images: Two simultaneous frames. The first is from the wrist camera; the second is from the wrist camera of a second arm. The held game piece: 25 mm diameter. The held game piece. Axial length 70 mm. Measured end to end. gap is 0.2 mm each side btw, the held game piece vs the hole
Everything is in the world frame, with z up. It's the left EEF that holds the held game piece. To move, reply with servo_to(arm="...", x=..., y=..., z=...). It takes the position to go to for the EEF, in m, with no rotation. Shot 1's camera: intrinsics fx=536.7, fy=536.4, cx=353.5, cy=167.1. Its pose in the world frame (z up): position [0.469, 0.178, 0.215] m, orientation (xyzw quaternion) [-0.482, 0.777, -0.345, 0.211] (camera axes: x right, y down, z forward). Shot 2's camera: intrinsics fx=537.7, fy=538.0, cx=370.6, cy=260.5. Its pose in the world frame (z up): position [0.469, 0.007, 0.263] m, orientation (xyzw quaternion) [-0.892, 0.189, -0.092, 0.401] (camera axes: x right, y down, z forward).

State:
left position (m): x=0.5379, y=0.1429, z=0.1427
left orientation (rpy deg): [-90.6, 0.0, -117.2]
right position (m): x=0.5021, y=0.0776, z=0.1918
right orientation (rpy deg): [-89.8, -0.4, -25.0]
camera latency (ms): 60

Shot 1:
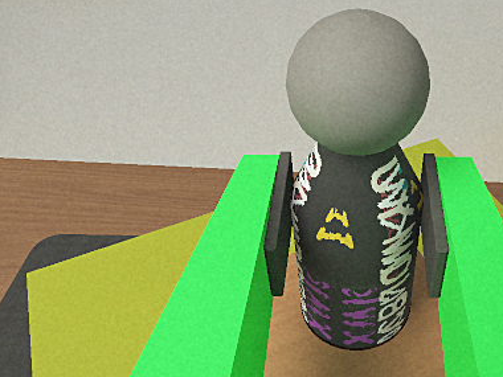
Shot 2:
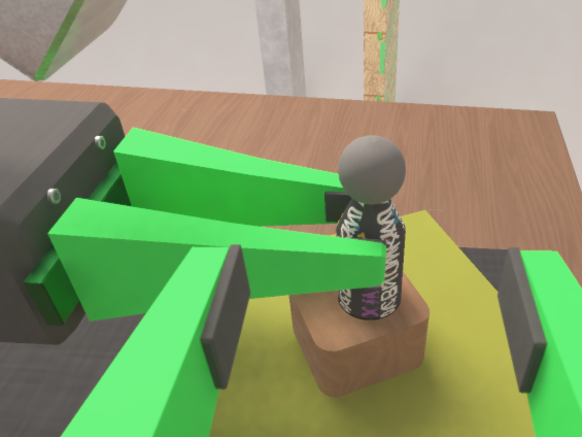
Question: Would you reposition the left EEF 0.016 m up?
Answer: servo_to(arm="left", x=0.5379, y=0.1429, z=0.1587)
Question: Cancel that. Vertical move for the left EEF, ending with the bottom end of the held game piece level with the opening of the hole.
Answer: servo_to(arm="left", x=0.5379, y=0.1429, z=0.1425)
